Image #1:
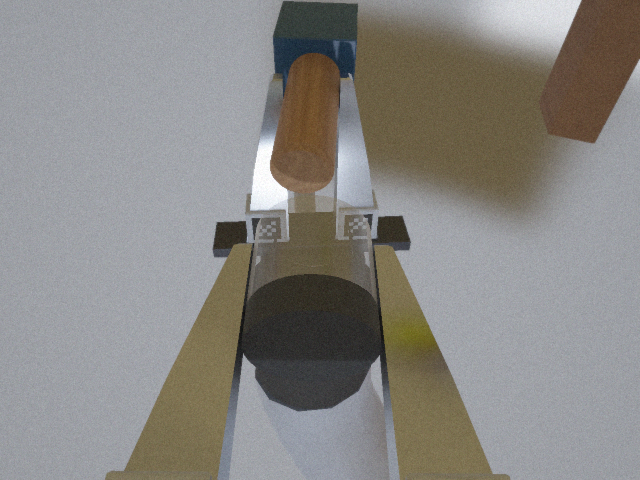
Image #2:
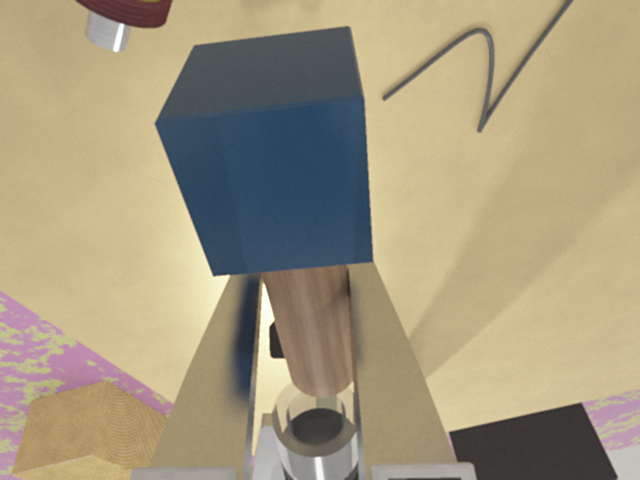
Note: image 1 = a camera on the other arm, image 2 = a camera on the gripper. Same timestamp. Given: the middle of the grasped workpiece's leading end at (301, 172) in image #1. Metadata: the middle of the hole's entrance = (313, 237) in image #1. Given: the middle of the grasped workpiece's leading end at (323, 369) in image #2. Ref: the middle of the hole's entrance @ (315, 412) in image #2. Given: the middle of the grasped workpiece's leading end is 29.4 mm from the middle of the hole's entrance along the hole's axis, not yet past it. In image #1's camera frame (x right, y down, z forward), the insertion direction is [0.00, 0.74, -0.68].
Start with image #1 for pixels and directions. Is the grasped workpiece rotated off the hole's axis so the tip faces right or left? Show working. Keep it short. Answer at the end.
Tip at (301, 172)
50 mm back along its center line: (313, 88)
If it were straight, that would be at (305, 88)
The difference has a component of 7.7 px right
At about 2.62 px/mm, that's 7.7 / 2.62 = 2.9 mm
Its tail end leans asin(2.9 / 50) = 3° that way, so its tip points left
Final answer: left
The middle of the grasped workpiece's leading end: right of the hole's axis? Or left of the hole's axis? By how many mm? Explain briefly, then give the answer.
Tip at (301, 172), hole at (313, 237)
Gap along the axis ≈ 29.4 mm
Pushed straight in, it lands at (297, 242)
Its miss has a component of 15.3 px left
Scale that way ≈ 3.75 px/mm
Offset = 15.3 / 3.75 = 4.1 mm
Final answer: left, 4.1 mm
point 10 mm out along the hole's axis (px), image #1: (313, 211)
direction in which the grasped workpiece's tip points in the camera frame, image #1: [-0.06, 0.74, -0.67]
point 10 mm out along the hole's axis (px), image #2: (313, 397)
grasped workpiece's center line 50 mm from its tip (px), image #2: (300, 247)
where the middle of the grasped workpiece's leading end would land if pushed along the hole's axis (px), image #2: (328, 418)
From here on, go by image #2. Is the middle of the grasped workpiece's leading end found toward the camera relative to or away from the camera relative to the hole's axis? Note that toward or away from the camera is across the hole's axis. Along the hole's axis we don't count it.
toward
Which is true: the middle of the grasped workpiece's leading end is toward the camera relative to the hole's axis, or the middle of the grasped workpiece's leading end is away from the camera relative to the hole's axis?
toward
